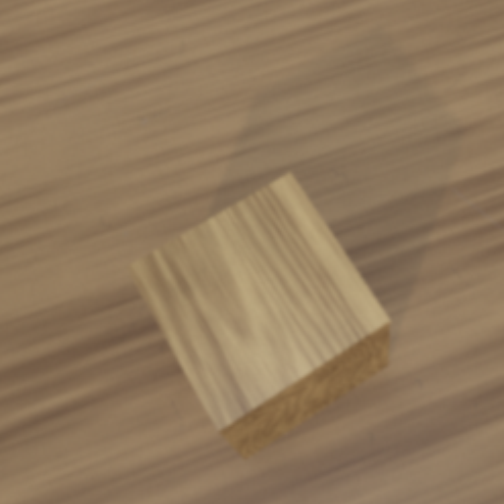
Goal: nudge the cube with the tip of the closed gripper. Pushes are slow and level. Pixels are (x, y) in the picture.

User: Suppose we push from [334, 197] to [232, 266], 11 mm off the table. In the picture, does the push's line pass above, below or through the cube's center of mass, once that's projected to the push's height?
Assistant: Above it

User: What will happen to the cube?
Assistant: It slides, and turns counterclockwise by about 40° (seen from above).
